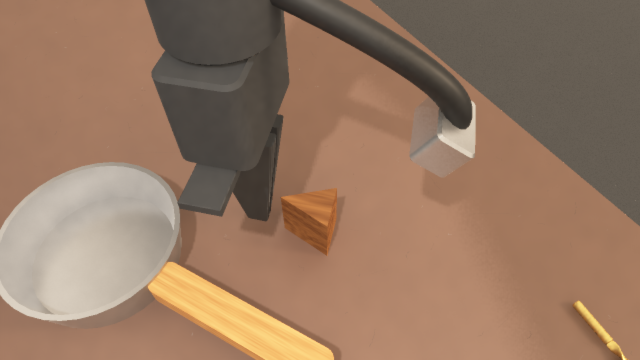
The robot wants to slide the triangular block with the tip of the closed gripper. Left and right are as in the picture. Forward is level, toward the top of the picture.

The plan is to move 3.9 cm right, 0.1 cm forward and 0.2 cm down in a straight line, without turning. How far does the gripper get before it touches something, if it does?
About 0.9 cm
